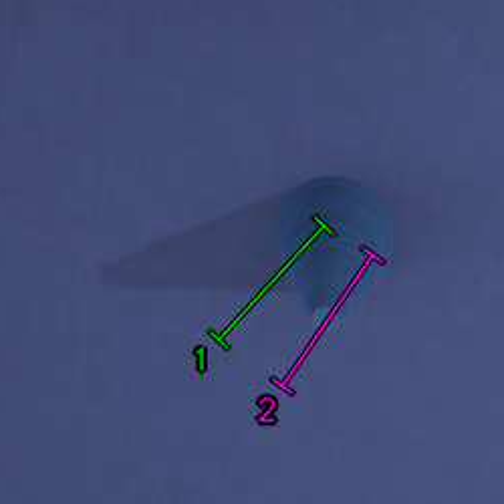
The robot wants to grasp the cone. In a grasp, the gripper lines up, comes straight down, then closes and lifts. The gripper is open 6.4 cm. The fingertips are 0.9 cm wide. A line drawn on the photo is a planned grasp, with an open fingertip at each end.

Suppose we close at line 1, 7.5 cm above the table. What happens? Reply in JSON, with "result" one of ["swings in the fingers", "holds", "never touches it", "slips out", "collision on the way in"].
{"result": "never touches it"}
